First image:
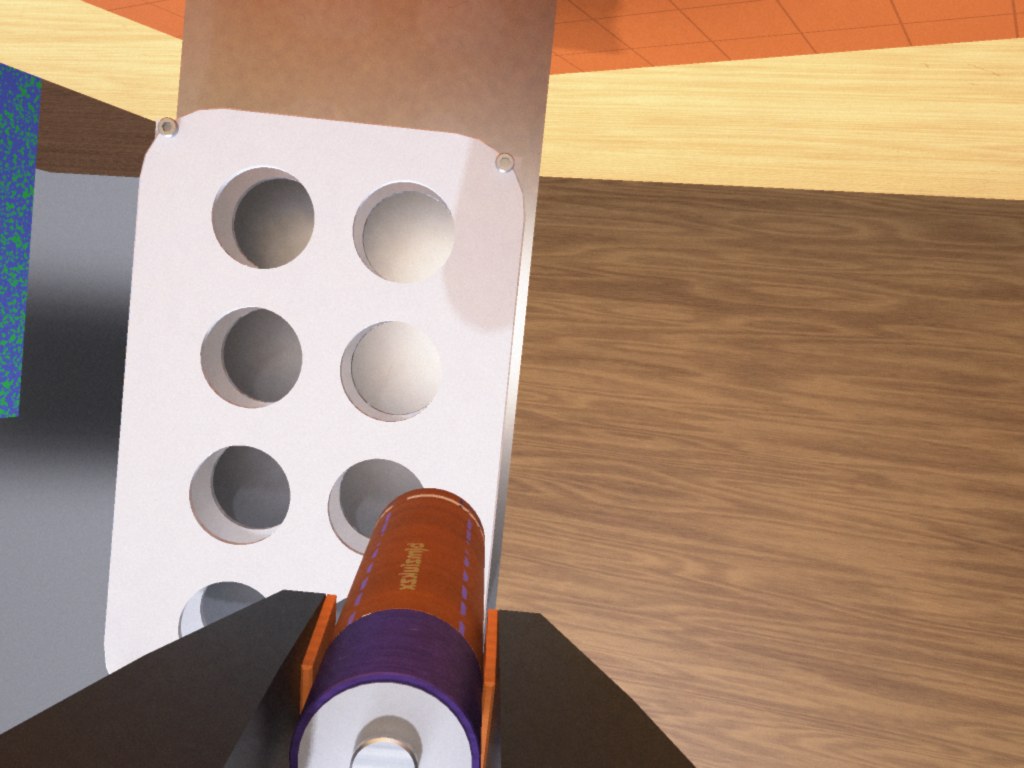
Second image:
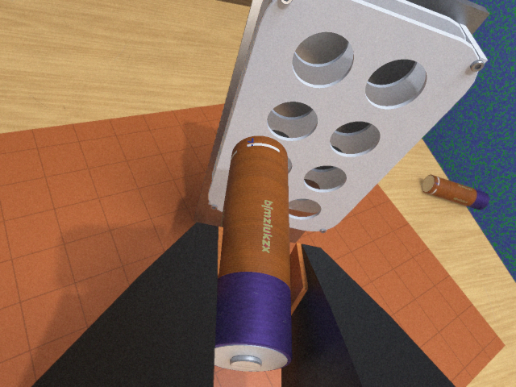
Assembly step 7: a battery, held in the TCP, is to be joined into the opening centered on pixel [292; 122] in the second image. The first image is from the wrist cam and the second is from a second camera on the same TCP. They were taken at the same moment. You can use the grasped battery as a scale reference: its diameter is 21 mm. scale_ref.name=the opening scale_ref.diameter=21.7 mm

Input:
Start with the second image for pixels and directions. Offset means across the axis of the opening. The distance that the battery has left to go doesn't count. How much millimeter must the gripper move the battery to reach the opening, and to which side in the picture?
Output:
12 mm to the right
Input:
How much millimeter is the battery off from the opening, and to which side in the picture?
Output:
12 mm to the left
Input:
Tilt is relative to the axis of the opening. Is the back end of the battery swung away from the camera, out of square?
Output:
No
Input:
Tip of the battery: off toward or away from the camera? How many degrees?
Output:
Away, 6°
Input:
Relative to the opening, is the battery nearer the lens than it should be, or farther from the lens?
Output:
Nearer
